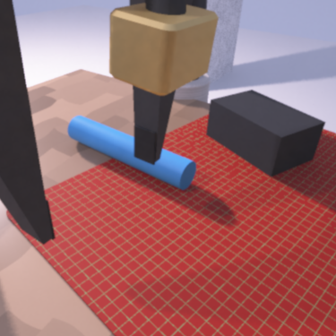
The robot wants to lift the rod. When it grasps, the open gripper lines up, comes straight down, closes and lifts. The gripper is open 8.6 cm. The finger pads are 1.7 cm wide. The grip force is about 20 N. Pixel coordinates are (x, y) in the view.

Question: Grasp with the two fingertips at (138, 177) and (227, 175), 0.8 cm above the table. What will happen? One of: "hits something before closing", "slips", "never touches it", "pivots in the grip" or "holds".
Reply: slips
